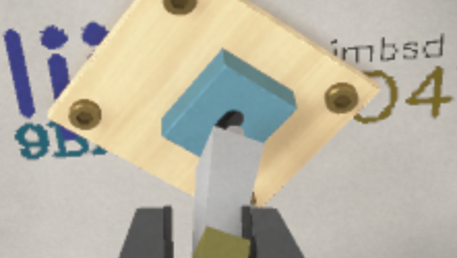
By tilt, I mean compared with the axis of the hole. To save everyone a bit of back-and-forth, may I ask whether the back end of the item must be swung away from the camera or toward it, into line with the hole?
Away
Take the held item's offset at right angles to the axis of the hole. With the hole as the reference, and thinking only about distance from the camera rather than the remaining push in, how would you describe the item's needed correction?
Further from the camera
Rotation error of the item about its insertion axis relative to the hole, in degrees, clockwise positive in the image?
-18
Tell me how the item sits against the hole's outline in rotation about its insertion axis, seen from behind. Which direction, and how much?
Counterclockwise, 18 degrees
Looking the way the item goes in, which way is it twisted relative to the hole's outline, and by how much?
Counterclockwise, 18°
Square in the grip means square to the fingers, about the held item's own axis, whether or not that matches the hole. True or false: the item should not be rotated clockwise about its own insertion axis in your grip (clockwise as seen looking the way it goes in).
True
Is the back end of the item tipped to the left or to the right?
left
